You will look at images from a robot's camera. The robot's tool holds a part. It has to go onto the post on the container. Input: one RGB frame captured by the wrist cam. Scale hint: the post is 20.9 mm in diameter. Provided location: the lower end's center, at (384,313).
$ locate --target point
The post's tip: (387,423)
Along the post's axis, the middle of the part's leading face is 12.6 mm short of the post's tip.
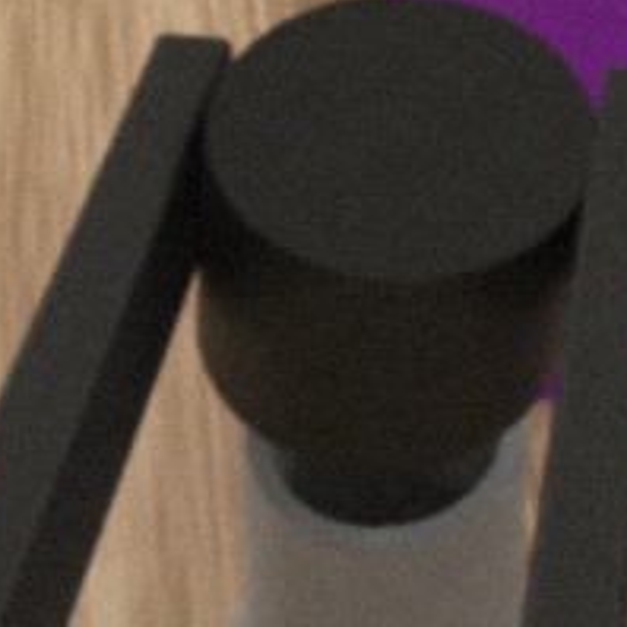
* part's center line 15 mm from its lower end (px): (401,154)
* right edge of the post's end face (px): (524,415)
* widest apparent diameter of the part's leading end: 370 px
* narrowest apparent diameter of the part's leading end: 298 px
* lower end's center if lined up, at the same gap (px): (389,298)
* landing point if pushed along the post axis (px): (382,438)
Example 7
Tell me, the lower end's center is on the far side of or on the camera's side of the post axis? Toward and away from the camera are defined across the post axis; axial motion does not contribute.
camera's side
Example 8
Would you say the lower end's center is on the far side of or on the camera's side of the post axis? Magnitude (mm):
camera's side, 1.3 mm
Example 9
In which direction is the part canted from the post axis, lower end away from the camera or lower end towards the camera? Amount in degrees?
away, 1.0°
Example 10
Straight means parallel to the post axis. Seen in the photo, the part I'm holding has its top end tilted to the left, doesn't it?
No
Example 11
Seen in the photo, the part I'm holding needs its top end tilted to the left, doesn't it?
Yes
